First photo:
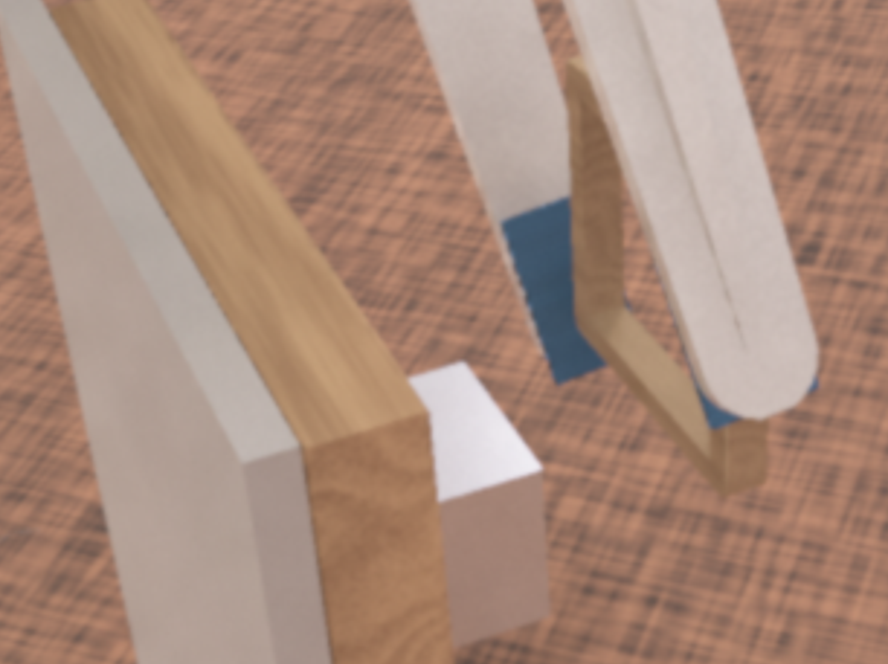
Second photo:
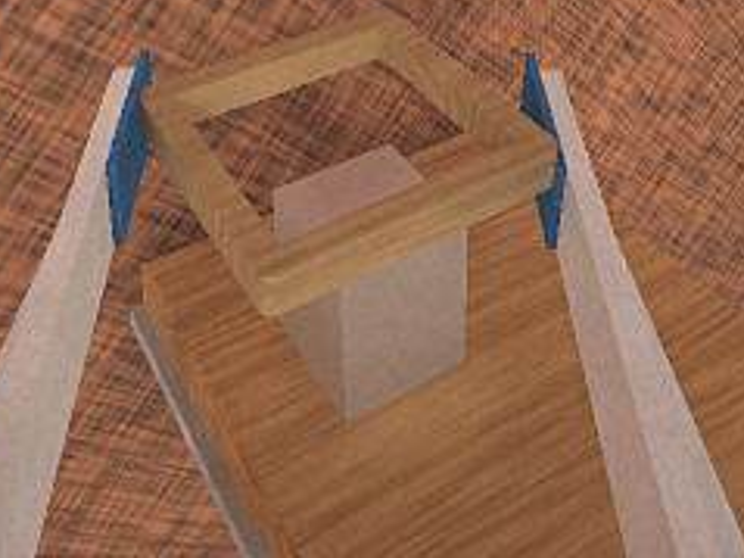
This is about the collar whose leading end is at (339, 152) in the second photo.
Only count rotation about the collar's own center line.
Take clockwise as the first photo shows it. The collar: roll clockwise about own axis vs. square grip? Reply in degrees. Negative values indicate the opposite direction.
30
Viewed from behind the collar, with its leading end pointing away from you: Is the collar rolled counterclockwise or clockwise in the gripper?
counterclockwise
